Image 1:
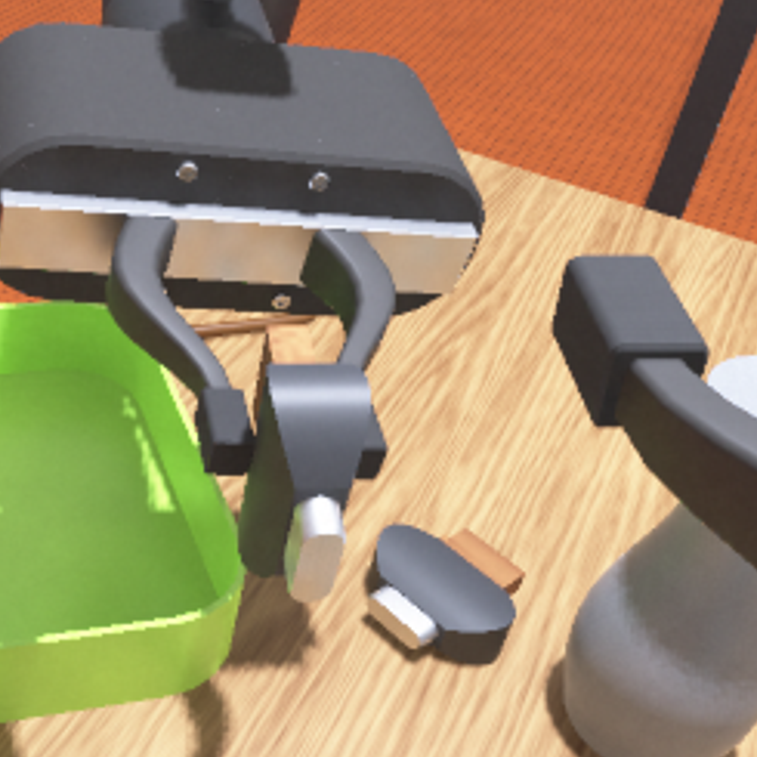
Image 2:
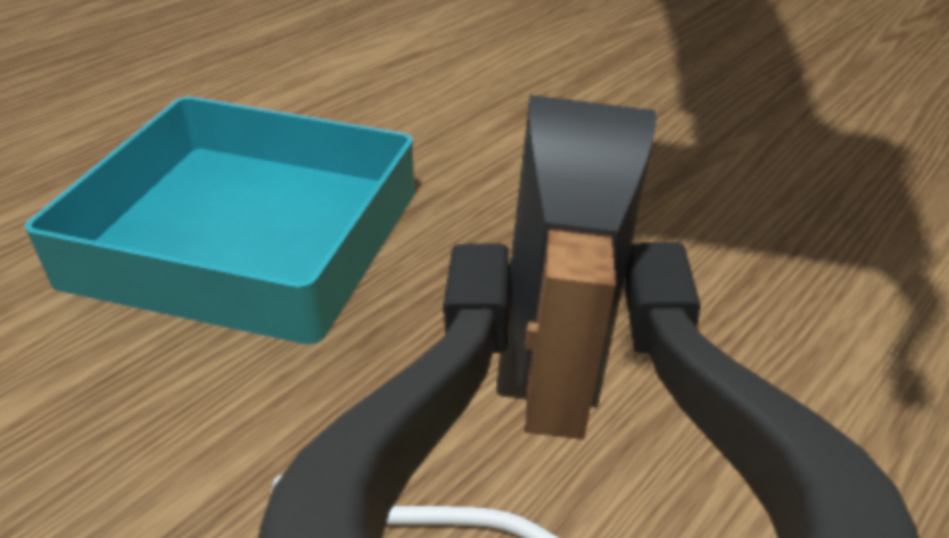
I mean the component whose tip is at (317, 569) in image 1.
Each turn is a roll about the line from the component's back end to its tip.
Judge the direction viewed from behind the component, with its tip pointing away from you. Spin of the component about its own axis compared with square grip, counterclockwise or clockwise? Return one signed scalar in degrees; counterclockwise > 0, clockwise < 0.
-7
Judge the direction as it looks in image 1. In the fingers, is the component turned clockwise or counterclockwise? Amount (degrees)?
Counterclockwise, 7°
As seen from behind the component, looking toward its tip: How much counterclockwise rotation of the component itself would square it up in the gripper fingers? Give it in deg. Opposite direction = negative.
7
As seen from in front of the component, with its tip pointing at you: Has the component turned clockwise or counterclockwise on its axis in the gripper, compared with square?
Counterclockwise
